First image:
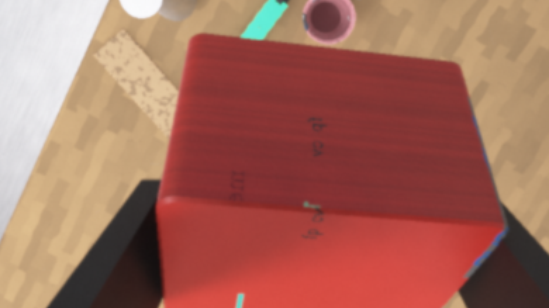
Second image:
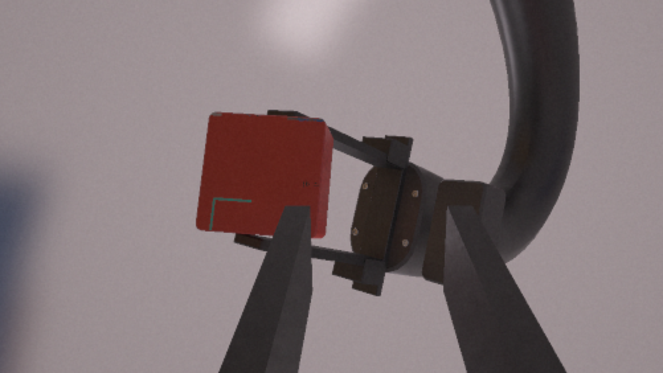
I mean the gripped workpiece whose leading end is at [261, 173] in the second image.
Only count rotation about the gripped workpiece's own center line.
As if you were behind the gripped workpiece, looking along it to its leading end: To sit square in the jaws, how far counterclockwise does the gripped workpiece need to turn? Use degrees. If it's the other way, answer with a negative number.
8.5
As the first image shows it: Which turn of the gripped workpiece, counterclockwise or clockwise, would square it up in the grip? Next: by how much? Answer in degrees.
8.5° counterclockwise
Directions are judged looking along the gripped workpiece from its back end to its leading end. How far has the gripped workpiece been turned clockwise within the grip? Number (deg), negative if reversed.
8.5
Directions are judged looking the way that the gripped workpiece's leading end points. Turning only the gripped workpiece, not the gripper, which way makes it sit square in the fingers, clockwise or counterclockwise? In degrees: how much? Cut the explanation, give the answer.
8.5° counterclockwise
